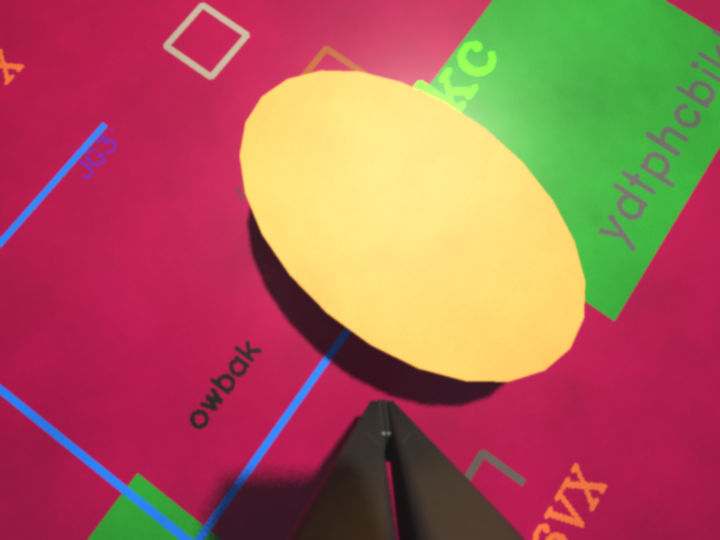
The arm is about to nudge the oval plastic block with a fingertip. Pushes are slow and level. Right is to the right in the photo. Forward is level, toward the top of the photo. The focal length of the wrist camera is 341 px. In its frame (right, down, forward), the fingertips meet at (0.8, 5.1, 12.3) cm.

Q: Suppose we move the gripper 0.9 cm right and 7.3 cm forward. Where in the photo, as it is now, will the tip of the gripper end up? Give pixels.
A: (402, 216)

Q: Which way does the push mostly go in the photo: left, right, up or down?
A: up

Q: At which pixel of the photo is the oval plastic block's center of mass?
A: (402, 230)

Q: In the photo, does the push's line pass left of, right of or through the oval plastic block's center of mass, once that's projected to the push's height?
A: Through it

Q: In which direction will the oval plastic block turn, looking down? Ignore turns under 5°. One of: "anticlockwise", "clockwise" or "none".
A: none

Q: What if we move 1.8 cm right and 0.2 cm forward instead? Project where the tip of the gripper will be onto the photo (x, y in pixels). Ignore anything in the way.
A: (430, 405)

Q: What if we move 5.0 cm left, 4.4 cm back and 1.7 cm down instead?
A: (252, 517)
